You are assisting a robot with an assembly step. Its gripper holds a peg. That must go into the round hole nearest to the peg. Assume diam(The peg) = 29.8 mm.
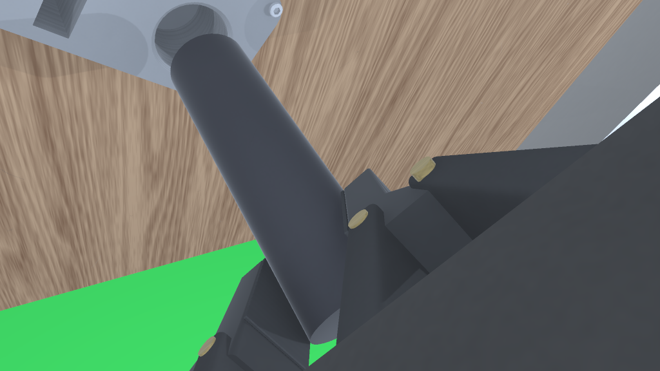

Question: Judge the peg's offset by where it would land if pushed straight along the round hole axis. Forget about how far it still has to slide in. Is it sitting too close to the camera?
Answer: Yes

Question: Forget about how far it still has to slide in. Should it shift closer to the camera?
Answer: No
